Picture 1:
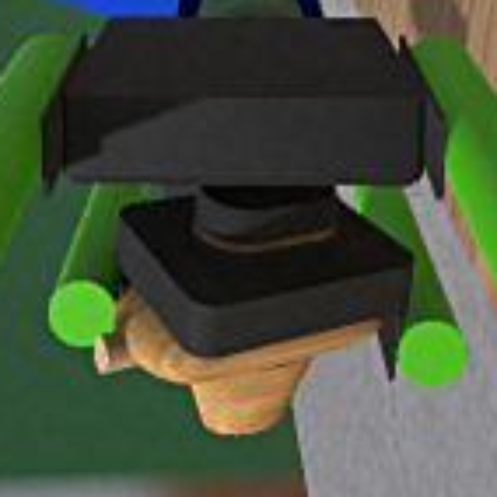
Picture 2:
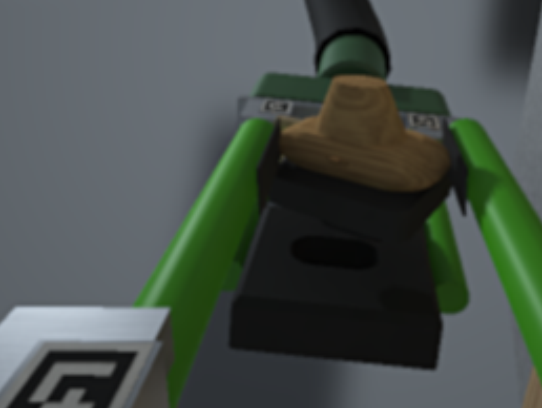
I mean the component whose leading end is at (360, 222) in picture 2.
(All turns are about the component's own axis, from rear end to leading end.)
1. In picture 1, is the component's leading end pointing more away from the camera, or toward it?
toward

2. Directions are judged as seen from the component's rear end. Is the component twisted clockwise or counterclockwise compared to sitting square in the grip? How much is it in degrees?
clockwise, 30.5 degrees

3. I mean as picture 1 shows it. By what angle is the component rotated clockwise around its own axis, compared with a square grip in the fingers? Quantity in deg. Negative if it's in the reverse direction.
-30.5
